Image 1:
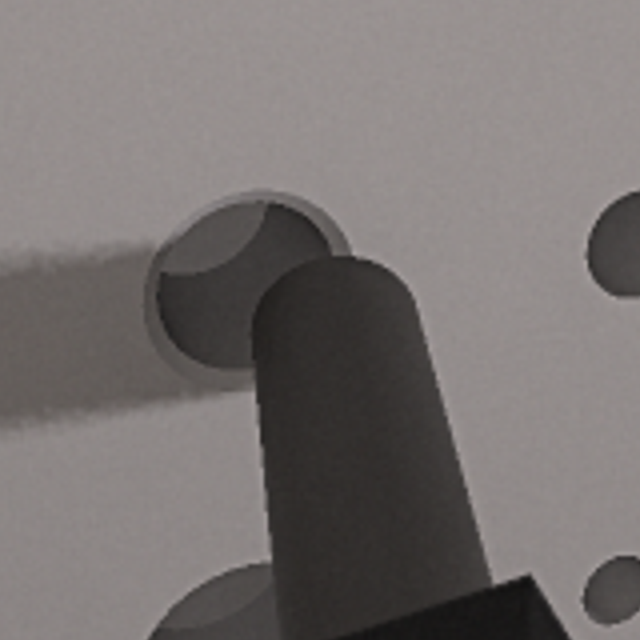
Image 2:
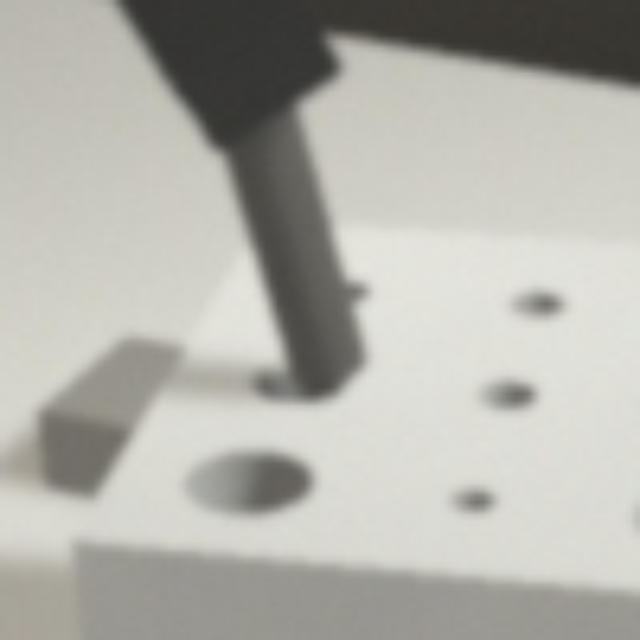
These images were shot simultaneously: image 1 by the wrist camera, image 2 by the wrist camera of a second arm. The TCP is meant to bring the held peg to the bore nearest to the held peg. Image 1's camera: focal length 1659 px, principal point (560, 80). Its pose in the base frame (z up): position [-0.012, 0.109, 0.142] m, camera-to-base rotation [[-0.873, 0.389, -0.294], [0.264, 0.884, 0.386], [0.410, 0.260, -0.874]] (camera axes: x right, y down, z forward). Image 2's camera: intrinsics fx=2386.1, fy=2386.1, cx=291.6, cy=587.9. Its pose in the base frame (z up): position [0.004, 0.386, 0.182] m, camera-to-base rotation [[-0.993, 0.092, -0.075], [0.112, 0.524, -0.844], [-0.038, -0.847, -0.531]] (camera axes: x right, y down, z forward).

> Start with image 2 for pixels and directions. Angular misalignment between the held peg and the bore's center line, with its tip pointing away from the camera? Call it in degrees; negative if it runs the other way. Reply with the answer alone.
+4
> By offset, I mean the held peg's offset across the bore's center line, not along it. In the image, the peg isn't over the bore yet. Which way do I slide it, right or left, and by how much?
Left, 3 mm
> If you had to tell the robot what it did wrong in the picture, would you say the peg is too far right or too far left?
I'd say it's too far right.
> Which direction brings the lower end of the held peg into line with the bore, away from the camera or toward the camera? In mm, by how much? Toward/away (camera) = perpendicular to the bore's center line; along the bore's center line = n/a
away, 2 mm
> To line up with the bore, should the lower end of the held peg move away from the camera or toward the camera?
away
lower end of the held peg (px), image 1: (335, 330)
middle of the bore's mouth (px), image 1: (252, 292)
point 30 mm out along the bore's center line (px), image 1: (449, 588)
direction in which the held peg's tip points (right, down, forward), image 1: [-0.22, -0.38, 0.90]
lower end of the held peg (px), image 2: (329, 366)
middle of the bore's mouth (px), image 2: (299, 380)
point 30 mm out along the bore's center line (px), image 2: (289, 124)
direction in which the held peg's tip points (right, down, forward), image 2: [0.25, 0.78, 0.57]
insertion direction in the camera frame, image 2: [0.04, 0.85, 0.53]
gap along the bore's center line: 3 mm
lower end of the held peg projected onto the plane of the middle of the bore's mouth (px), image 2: (330, 388)
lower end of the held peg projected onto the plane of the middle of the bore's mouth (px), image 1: (320, 309)
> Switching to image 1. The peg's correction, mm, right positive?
-4 mm
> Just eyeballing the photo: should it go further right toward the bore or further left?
It should go further left.
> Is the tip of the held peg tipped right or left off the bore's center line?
right
